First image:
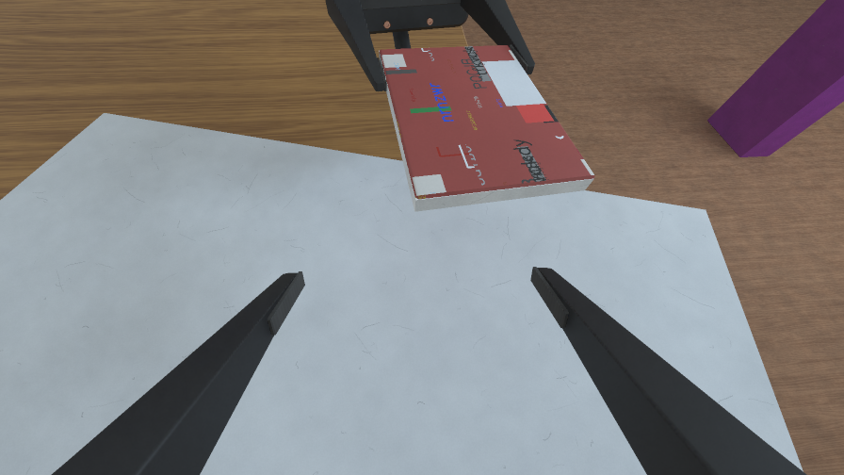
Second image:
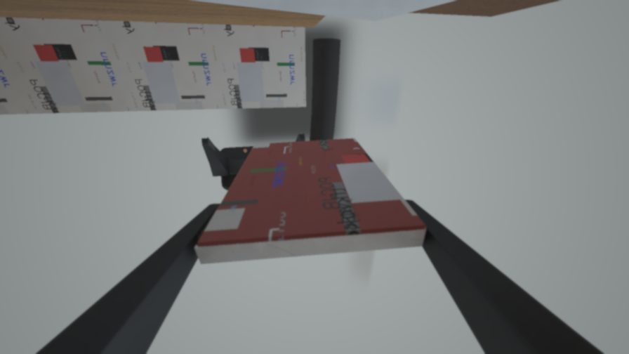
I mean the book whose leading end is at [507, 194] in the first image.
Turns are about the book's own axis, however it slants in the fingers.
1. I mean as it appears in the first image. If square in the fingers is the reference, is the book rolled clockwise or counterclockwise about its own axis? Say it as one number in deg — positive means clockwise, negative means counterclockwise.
2
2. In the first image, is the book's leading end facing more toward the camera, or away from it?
toward
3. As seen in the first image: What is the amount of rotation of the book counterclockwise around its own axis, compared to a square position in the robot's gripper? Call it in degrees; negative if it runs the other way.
-2
